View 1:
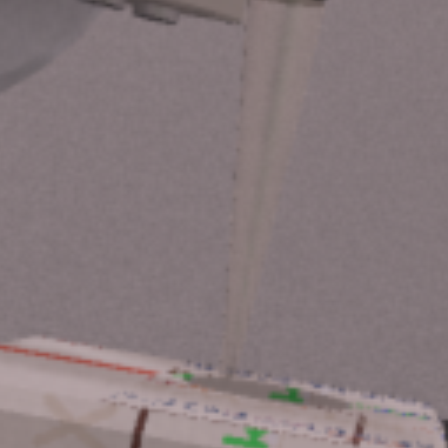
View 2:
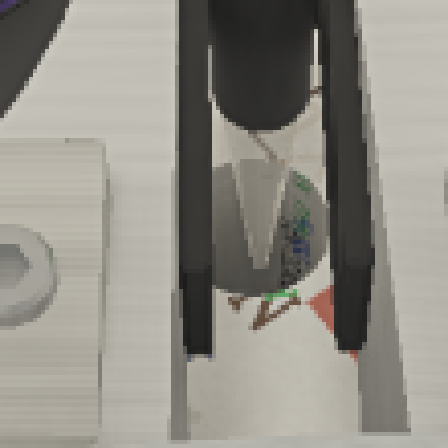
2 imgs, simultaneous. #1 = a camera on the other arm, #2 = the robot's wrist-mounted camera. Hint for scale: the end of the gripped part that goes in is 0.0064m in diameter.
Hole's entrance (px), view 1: [267, 391]
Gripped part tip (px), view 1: [227, 376]
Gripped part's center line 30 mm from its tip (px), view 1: [284, 8]
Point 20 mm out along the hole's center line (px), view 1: [307, 141]
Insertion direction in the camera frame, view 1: [-0.15, 0.98, 0.12]
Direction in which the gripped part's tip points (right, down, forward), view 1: [-0.15, 0.98, 0.12]
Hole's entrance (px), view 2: [252, 226]
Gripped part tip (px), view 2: [260, 263]
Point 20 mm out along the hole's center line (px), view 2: [252, 122]
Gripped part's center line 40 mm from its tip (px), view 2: [262, 32]
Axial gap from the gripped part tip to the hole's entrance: 0.5 mm
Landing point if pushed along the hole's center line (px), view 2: [260, 265]
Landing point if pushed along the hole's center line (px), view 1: [226, 382]
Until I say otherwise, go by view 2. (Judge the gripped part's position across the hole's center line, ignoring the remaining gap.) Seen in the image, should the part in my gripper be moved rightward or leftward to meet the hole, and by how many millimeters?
Leftward, 0.7 mm
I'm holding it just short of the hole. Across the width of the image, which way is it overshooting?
To the right.
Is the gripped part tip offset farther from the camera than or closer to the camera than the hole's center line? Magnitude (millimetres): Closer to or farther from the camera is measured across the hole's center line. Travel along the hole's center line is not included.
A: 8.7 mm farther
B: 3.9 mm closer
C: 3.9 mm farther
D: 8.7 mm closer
B
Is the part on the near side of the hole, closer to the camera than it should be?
Yes
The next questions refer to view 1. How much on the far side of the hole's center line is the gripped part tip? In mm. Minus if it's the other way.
+2.1
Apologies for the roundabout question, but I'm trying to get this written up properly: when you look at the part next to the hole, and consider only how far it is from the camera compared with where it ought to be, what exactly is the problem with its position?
It's too far from the camera
